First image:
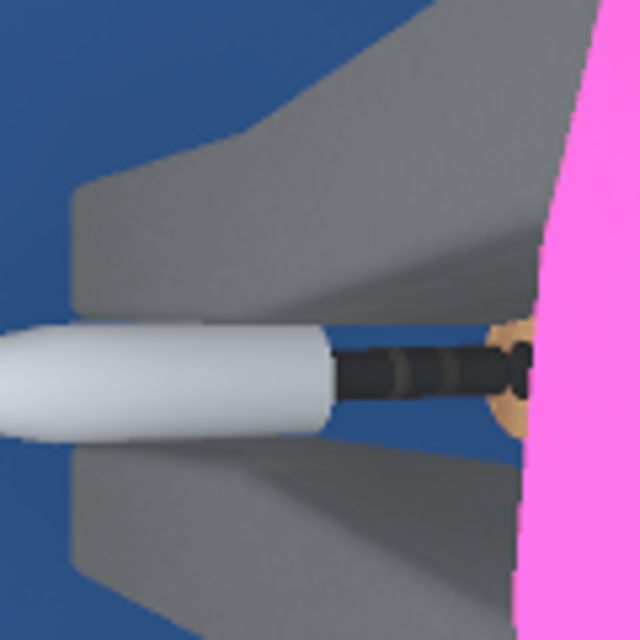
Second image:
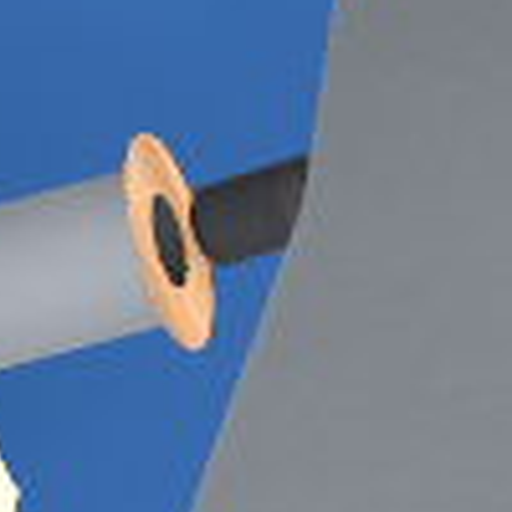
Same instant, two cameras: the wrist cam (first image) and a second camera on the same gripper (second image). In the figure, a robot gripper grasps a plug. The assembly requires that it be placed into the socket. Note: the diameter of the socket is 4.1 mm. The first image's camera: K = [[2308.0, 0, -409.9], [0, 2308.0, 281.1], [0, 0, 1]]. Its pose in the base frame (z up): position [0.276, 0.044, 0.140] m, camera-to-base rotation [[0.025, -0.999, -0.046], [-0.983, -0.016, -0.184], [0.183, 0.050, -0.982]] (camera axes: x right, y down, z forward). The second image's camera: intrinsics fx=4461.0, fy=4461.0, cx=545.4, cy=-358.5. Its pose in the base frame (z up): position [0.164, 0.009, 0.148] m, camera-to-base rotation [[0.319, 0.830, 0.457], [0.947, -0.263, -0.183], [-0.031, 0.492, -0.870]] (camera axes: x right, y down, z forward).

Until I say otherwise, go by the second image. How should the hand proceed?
Swing the plug's rear end 2° down in the image, pivoting on its tip. Then push it straight in.
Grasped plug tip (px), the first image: [503, 369]
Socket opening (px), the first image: [523, 369]
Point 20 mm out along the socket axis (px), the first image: [246, 372]
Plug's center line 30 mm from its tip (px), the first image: [76, 383]
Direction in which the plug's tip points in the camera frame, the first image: [0.99, -0.02, 0.15]
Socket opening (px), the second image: [168, 241]
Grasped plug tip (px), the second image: [200, 231]
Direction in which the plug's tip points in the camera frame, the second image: [-0.93, 0.31, 0.17]
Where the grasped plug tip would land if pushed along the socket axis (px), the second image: [168, 239]
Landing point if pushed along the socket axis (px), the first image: [522, 369]
